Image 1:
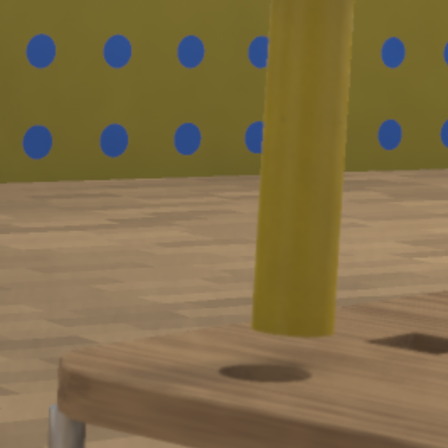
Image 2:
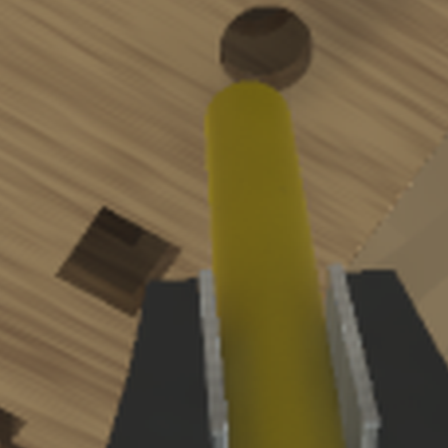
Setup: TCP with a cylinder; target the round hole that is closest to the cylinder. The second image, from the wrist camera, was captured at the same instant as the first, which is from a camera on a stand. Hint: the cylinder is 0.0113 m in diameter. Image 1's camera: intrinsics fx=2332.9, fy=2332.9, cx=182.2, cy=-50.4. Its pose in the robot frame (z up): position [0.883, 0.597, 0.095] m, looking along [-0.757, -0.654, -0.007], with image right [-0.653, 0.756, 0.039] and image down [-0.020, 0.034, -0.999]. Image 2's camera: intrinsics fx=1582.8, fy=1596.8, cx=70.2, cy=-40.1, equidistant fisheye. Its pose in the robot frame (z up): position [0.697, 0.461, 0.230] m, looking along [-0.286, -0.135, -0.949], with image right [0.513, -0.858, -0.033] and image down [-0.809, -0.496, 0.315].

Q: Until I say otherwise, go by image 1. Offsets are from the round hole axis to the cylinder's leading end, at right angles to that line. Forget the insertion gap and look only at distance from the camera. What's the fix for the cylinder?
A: Move it toward the camera.

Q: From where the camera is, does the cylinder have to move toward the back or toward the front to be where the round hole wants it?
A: front

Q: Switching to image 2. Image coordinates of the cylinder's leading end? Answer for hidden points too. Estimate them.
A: [247, 121]

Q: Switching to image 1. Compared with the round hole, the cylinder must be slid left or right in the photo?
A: Left

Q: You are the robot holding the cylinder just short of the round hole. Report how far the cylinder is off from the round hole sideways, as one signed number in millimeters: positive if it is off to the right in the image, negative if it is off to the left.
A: +3.4 mm

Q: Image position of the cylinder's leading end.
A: [292, 330]

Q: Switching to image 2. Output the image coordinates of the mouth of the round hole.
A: [266, 50]

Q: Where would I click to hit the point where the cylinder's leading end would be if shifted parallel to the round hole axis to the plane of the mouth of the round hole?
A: [245, 107]

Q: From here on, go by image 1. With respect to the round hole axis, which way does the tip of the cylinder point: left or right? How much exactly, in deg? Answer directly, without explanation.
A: Left, 1 degree

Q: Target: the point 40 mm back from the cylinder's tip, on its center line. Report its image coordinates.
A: [310, 34]

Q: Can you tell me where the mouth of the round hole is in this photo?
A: [265, 373]

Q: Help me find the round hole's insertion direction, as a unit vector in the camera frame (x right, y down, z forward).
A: [-0.04, 1.00, 0.01]

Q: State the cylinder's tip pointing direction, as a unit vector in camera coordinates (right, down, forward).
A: [-0.06, 1.00, -0.01]

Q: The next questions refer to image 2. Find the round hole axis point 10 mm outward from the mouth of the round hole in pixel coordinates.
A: [272, 79]

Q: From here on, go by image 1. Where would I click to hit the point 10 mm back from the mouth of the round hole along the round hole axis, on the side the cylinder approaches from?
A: [268, 297]

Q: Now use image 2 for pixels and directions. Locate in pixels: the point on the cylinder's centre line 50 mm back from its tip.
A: [271, 331]

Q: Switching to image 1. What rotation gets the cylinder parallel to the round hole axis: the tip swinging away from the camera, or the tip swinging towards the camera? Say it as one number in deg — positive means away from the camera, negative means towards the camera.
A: 1

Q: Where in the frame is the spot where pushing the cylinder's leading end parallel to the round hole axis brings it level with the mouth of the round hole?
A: [291, 363]
